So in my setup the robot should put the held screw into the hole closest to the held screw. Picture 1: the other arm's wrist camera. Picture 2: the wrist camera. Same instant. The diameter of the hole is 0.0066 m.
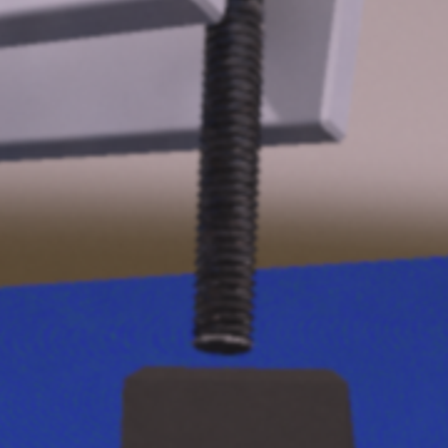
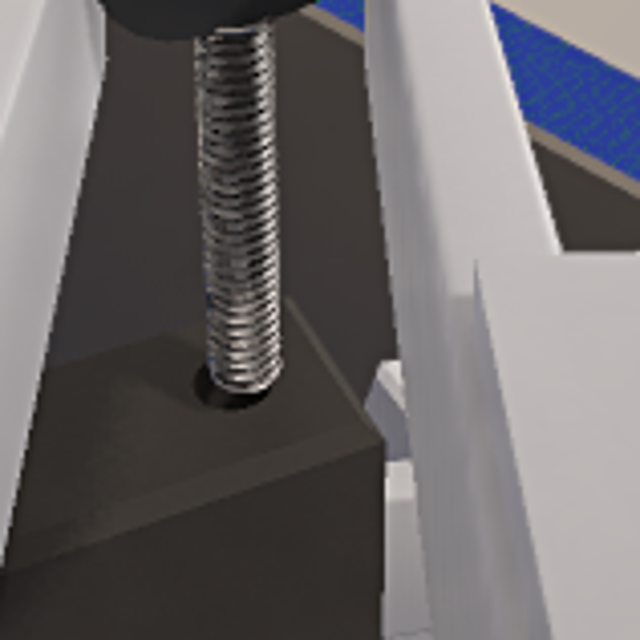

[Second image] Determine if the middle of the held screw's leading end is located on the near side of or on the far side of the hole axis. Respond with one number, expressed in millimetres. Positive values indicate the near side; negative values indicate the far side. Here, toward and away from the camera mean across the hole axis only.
2.6
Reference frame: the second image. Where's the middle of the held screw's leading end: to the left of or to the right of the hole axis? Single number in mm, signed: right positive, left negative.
1.0
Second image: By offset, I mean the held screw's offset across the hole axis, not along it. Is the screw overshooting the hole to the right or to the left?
right
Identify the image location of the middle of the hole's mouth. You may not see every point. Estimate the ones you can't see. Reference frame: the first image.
[250, 385]
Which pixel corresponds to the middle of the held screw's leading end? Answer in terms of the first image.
[222, 348]
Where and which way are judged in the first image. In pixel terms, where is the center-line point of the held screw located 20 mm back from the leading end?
[230, 143]
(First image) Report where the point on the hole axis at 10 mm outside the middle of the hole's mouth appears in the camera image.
[254, 281]
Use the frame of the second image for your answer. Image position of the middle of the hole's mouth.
[232, 381]
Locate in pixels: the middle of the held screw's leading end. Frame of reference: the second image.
[245, 369]
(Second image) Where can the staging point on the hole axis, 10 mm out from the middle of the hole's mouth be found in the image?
[230, 283]
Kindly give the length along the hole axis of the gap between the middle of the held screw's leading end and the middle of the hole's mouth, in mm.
3.5
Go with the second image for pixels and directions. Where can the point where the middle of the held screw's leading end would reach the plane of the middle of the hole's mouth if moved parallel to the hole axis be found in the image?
[246, 404]
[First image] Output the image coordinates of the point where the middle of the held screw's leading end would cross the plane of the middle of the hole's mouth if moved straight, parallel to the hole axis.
[221, 385]
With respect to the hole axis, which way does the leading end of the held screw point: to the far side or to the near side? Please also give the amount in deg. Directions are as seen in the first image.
1 degree to the near side
